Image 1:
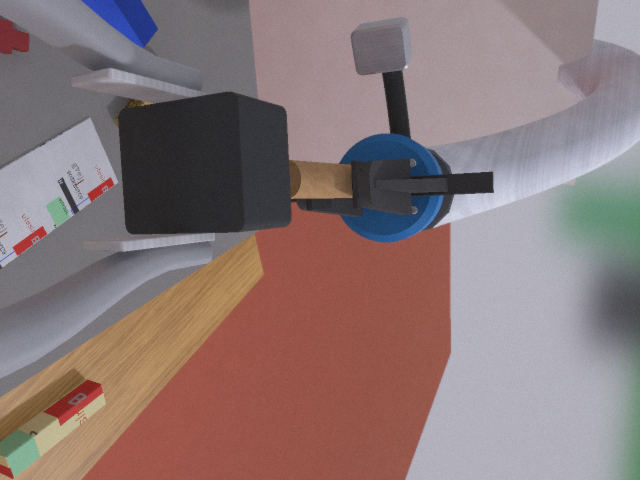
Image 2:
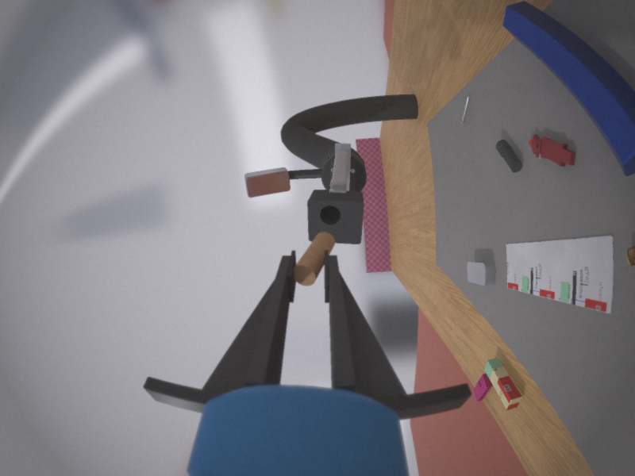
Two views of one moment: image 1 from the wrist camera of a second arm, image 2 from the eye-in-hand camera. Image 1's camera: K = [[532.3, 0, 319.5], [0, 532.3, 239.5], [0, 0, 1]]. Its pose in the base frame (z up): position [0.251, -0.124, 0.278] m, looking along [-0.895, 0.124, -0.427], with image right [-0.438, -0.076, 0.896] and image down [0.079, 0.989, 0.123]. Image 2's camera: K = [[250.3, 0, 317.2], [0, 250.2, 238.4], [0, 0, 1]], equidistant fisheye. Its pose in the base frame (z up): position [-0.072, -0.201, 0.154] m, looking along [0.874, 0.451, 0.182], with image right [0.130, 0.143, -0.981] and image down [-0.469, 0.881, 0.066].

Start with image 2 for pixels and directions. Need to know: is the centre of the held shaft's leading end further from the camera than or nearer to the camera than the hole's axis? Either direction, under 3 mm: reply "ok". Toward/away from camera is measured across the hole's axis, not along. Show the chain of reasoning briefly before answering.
Image 2: tip at [325, 241], hole at [330, 215]
Image 1: tip at [286, 179], hole at [240, 151]
Let g be the gap along the axis, d the offset away from image 2's camera, and s the offset to the right in image 2
s ≈ 0.8 mm
In image 2 it looks 18.3 mm out along the axis: 0.4 g + 0.92 d = 18.3
In image 1 it looks 17.4 mm out along the axis: 0.58 g + 0.31 d - 0.76 s = 17.4
Solving: g = 26.6 mm, d = 8.3 mm
Answer: further

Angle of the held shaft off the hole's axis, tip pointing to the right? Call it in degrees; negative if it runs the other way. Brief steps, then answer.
Tip at [325, 241]
30 mm back along its center line: [310, 264]
If it were straight, that would be at [319, 265]
The difference has a component of 8.6 px to the left
At about 1.68 px/mm, that's 8.6 / 1.68 = 5.1 mm
Its rear end leans asin(5.1 / 30) = 10° that way, so its tip points to the right
Answer: 10

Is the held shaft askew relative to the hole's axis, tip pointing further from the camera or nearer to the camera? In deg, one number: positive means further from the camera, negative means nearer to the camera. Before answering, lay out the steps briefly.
Tip at [325, 241]
30 mm back along its center line: [310, 264]
If it were straight, that would be at [319, 265]
The difference has a component of 1.8 px further from the camera
At about 1.37 px/mm, that's 1.8 / 1.37 = 1.3 mm
Its rear end leans asin(1.3 / 30) = 2° that way, so its tip points nearer to the camera
Answer: -2
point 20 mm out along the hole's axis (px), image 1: [273, 155]
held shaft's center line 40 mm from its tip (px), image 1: [347, 181]
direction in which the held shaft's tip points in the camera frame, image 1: [-0.60, 0.07, -0.80]
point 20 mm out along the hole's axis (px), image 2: [327, 226]
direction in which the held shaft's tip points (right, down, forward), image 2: [0.31, -0.46, 0.83]
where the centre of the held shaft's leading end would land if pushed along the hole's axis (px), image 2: [329, 225]
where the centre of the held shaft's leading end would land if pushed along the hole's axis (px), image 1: [244, 177]

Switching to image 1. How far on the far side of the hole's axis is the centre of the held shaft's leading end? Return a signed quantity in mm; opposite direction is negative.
-2.1
